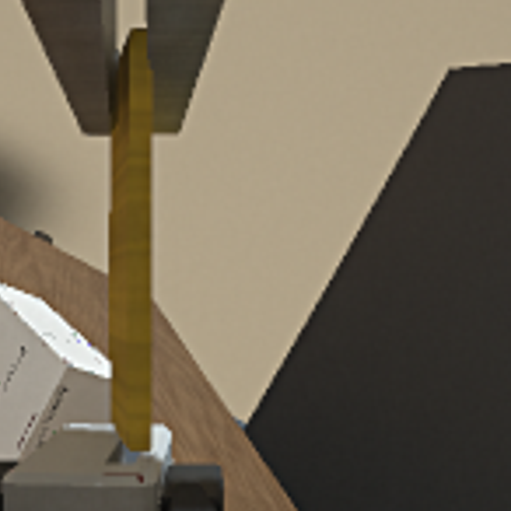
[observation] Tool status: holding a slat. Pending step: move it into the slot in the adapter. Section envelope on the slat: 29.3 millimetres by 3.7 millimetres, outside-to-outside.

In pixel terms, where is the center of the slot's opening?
[129, 446]
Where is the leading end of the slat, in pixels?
[129, 435]
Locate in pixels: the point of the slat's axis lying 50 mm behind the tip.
[129, 145]
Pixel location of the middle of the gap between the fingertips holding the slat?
[134, 126]
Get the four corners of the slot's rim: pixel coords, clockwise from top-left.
[125, 432], [149, 432], [134, 464], [104, 463]
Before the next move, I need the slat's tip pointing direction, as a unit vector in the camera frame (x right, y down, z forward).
[0.00, 1.00, 0.03]
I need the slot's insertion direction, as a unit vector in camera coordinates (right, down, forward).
[0.00, 1.00, 0.02]
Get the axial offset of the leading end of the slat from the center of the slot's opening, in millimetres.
1.5 mm
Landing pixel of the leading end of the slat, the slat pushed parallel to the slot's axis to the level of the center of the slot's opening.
[129, 444]
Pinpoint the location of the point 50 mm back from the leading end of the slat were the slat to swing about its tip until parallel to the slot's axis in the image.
[129, 145]
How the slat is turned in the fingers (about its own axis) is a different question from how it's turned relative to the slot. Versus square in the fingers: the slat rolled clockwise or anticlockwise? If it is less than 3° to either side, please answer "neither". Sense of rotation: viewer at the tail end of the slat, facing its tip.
anticlockwise
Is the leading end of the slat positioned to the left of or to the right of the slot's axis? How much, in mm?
0.0 mm
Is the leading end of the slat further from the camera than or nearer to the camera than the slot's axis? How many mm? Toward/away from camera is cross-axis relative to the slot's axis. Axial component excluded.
Unclear from this view: probably between 3.0 mm nearer and 11.0 mm further. A closer look or another angle would help.
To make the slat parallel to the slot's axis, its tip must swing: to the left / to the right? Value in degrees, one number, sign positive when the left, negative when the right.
0
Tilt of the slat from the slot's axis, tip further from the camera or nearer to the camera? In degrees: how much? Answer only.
further, 1°
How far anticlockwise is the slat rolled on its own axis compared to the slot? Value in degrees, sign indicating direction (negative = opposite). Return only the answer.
+13
